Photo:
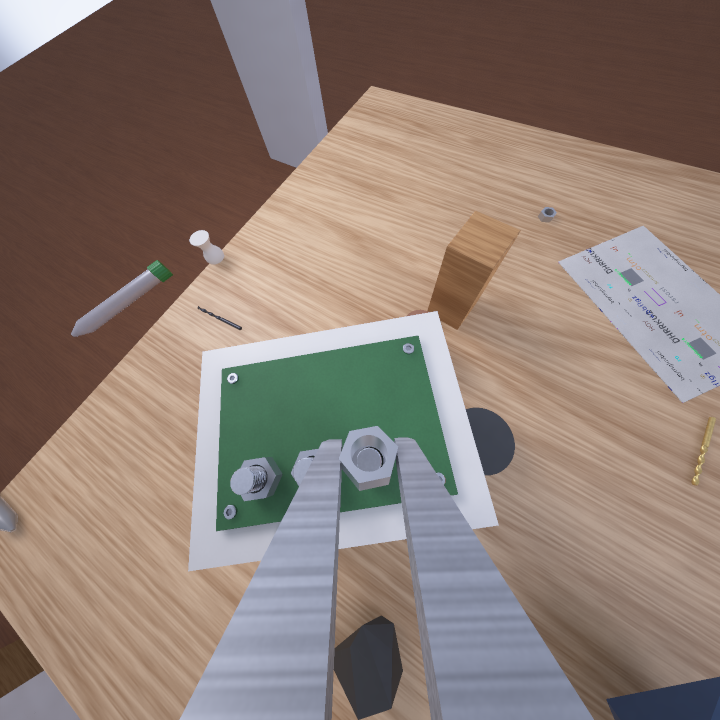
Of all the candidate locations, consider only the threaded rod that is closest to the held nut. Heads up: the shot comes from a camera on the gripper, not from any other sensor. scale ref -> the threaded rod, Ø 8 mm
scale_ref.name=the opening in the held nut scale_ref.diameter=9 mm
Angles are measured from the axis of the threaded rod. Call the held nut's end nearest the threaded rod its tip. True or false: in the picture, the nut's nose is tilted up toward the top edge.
False
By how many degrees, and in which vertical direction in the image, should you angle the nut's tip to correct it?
20° up
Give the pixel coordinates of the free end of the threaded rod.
(368,461)
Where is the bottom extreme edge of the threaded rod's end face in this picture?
(368,474)
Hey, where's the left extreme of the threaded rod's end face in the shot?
(356,461)
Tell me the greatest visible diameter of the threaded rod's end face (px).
27 px
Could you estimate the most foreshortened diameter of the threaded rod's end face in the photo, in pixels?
25 px
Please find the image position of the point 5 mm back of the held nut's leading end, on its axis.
(368,455)
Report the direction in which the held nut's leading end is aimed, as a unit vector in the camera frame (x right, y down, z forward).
[0.02, 0.64, 0.76]
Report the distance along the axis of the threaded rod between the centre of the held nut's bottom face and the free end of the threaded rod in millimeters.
Can't tell exactly when looking along the axis: probably 8 to 19 mm. A side view would help.
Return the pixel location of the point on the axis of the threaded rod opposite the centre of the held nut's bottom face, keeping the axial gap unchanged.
(366,462)
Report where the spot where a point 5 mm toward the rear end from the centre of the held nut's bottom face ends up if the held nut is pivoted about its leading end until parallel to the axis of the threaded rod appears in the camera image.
(367,462)
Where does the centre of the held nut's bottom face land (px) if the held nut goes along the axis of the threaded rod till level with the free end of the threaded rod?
(370,461)
